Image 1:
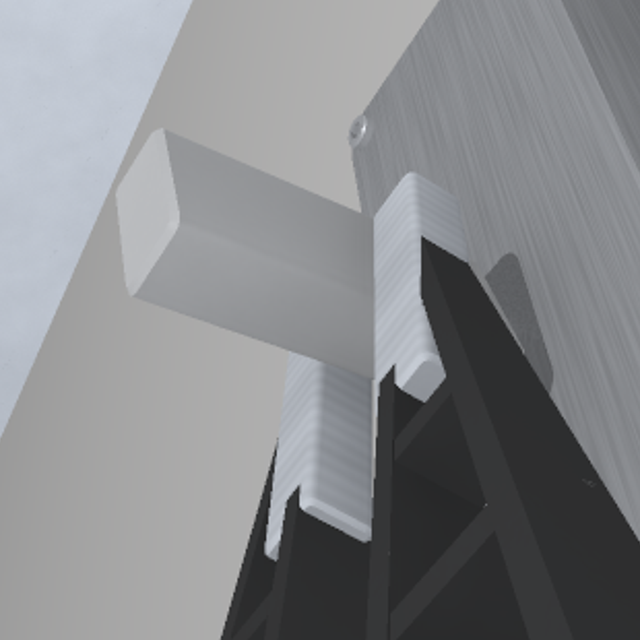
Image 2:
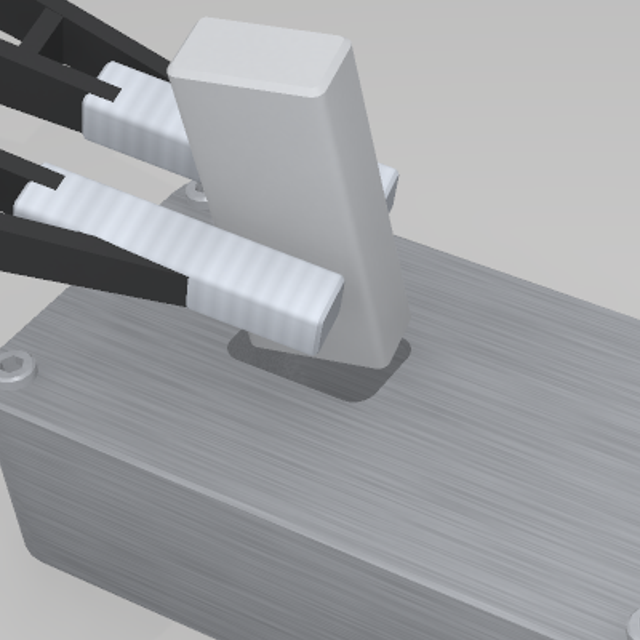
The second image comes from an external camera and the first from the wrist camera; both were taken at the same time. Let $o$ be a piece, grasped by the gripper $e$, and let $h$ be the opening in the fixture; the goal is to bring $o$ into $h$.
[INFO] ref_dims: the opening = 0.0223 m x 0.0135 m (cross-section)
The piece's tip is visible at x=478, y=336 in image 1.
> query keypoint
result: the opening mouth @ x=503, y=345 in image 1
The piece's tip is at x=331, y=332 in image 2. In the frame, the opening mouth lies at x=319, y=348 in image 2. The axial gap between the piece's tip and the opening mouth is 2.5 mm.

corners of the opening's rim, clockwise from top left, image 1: x=513, y=243, x=558, y=388, x=492, y=453, x=457, y=309
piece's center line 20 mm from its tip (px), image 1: x=347, y=285
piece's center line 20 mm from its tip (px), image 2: x=302, y=221
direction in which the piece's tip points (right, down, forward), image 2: [0.08, 0.63, 0.77]
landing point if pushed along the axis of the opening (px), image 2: x=334, y=346
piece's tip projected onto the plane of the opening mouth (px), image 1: x=495, y=341
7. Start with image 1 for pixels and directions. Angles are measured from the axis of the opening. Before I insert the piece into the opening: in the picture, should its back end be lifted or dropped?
Dropped
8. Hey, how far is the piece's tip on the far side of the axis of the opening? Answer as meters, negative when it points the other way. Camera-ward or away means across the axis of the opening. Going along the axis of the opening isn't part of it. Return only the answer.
0.0019
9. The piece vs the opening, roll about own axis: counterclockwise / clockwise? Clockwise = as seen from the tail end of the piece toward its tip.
counterclockwise
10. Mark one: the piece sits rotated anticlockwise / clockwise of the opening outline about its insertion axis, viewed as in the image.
anticlockwise
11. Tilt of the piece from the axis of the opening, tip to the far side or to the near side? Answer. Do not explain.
far side
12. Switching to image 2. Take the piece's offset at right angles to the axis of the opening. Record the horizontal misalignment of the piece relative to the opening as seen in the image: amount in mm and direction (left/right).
1.9 mm right
